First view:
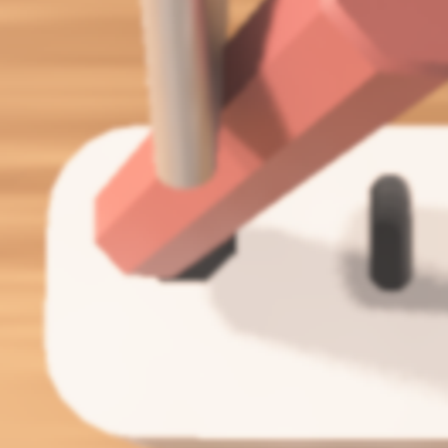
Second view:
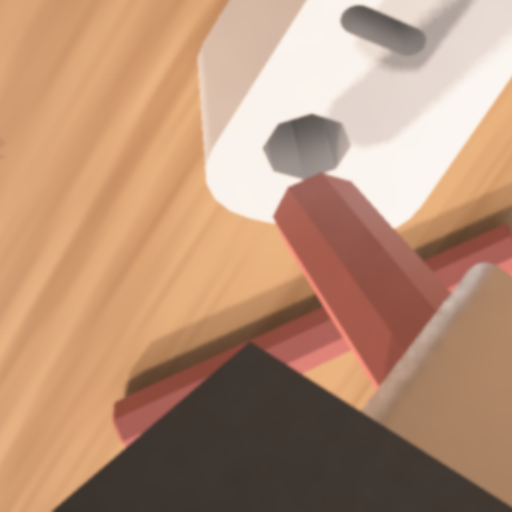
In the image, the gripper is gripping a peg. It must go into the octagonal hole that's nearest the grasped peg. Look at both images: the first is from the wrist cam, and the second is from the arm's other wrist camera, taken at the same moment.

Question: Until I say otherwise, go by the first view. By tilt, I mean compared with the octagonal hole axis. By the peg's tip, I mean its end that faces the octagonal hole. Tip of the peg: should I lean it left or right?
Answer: Right.
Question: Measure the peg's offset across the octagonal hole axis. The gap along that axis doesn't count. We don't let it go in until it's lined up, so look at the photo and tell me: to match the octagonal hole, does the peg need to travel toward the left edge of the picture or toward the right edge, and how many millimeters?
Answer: Toward the right edge, 3.0 mm
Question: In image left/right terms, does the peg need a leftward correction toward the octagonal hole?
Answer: No
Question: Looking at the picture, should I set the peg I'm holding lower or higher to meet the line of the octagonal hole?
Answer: higher
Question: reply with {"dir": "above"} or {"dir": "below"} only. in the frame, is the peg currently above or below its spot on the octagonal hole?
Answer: {"dir": "below"}
